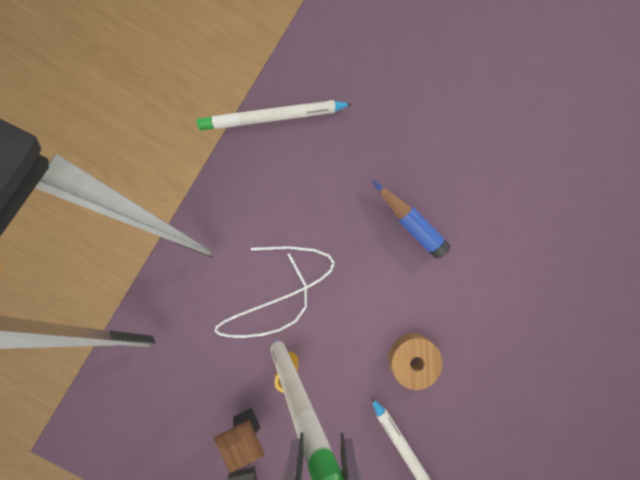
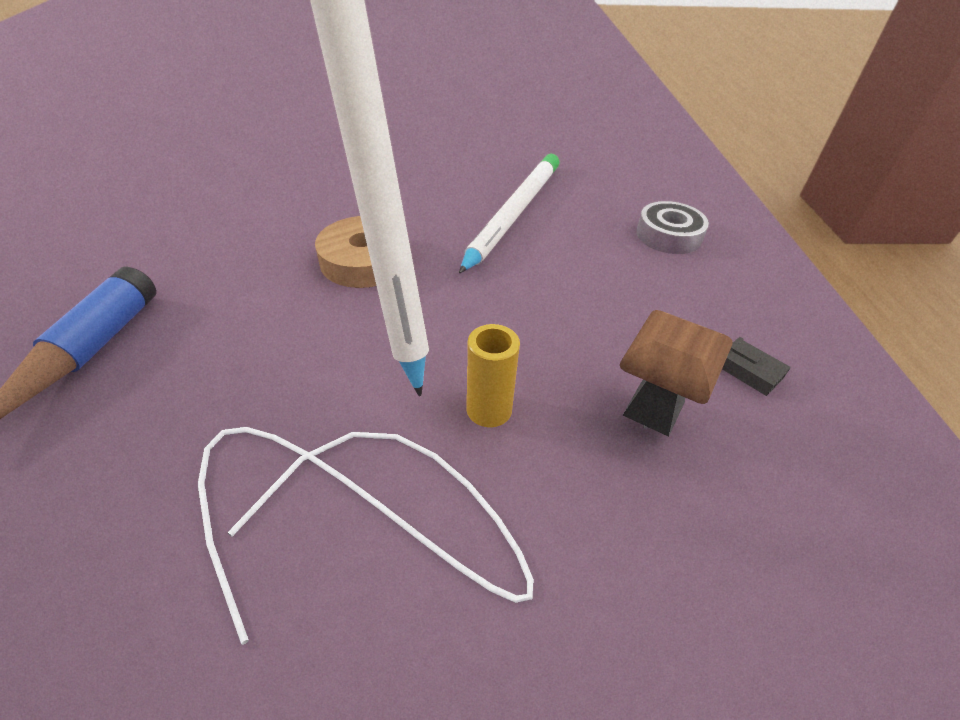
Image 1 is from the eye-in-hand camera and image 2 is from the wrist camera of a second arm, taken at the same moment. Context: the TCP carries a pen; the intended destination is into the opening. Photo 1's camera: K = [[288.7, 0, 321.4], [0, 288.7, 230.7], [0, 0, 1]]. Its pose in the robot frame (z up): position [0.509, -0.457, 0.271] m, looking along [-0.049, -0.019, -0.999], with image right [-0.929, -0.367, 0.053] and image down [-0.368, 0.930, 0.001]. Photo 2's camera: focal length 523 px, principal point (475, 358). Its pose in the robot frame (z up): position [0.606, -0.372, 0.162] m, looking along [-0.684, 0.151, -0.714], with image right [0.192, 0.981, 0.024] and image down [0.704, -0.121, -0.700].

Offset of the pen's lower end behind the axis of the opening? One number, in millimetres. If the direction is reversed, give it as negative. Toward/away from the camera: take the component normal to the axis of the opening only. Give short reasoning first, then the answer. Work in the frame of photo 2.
Photo 2: leading end at (419, 395), opening at (493, 340)
Photo 1: leading end at (274, 340), opening at (285, 382)
Let g be the gap along the axis, d the offset away from photo 2's camera, and s the offset to the right in photo 2
s ≈ -24.2 mm
In photo 2 it looks -18.4 mm out along the axis: 0.73 g + 0.69 d + 0.06 s = -18.4
In photo 1 it looks -13.2 mm across the axis (right is positive): 0.92 d - 0.4 s = -13.2
Solving: g = 0.3 mm, d = -24.9 mm
So: -24.9
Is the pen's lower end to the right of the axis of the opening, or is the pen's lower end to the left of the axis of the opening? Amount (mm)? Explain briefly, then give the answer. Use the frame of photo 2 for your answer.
Leading end at (419, 395), opening at (493, 340)
Gap along the axis ≈ 0.3 mm
Pushed straight in, it lands at (419, 395)
Its miss has a component of 73.6 px to the left
Scale that way ≈ 3.05 px/mm
Offset = 73.6 / 3.05 = 24.1 mm
So: 24.1 mm left
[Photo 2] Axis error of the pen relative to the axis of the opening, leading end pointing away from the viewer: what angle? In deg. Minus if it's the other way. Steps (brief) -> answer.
Leading end at (419, 395)
50 mm back along its center line: (387, 242)
If it were straight, that would be at (409, 261)
The difference has a component of 24.2 px away from the viewer
At about 2.3 px/mm, that's 24.2 / 2.3 = 10.5 mm
Its tail end leans asin(10.5 / 50) = 12° that way, so its leading end points toward the viewer
So: -12
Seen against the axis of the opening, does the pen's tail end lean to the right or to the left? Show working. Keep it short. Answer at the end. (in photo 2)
Leading end at (419, 395)
50 mm back along its center line: (387, 242)
If it were straight, that would be at (409, 261)
The difference has a component of 25.1 px to the left
At about 4.01 px/mm, that's 25.1 / 4.01 = 6.3 mm
Its tail end leans asin(6.3 / 50) = 7° that way, so its leading end points to the right
So: left
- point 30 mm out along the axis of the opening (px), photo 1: (282, 404)
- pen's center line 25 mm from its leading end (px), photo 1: (279, 353)
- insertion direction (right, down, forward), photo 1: [-0.05, 0.00, 1.00]
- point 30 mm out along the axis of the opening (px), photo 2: (498, 269)
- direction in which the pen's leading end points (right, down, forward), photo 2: [0.11, 0.83, 0.55]
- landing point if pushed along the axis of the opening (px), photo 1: (274, 340)
